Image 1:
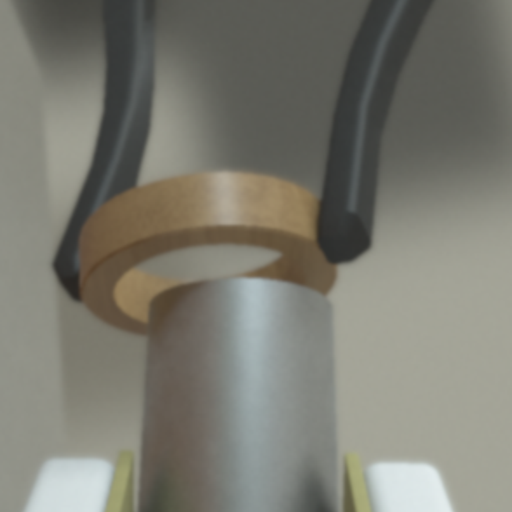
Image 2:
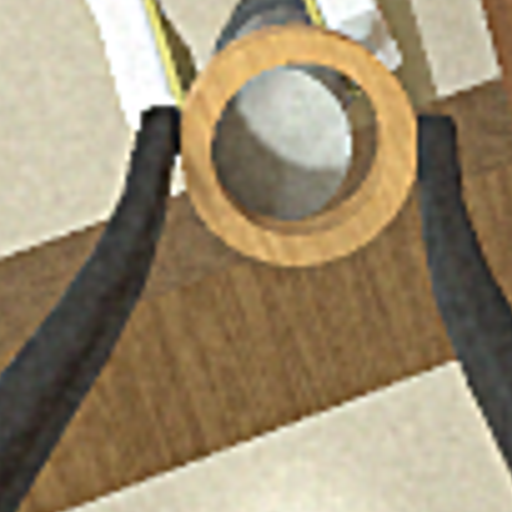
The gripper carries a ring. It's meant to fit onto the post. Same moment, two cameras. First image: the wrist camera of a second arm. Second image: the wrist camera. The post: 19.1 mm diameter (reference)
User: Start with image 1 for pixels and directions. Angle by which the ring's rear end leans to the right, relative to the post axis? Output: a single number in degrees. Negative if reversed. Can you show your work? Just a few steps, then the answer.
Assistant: Leading end at (210, 290)
10 mm back along its center line: (203, 207)
If it were straight, that would be at (213, 202)
The difference has a component of 9.7 px to the left
At about 9.15 px/mm, that's 9.7 / 9.15 = 1.1 mm
Its rear end leans asin(1.1 / 10) = 6° that way, so its leading end points to the right
Answer: -6
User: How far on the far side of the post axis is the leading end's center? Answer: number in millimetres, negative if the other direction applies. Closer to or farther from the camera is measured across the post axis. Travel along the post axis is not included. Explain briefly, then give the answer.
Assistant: Leading end at (210, 290), post at (240, 309)
Gap along the axis ≈ 2.1 mm
Pushed straight on, it lands at (210, 309)
Its miss has a component of 0.2 px nearer to the camera
Scale that way ≈ 3.08 px/mm
Offset = 0.2 / 3.08 = 0.1 mm
Answer: -0.1
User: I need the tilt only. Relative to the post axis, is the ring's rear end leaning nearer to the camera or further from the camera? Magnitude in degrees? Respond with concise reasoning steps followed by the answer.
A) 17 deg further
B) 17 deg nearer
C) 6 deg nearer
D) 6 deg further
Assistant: Leading end at (210, 290)
10 mm back along its center line: (203, 207)
If it were straight, that would be at (213, 202)
The difference has a component of 3.7 px further from the camera
At about 3.77 px/mm, that's 3.7 / 3.77 = 1.0 mm
Its rear end leans asin(1.0 / 10) = 6° that way, so its leading end points nearer to the camera
Answer: D
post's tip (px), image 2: (269, 145)
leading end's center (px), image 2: (293, 137)
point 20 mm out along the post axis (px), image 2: (262, 182)
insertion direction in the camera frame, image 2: [0.05, -0.10, 0.99]
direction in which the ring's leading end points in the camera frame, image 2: [-0.09, -0.14, 0.99]
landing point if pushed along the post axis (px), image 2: (294, 133)
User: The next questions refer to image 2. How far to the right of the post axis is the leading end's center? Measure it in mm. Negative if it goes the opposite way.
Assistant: 2.9
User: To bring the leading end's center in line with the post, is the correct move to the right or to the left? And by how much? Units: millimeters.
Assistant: 2.9 mm left
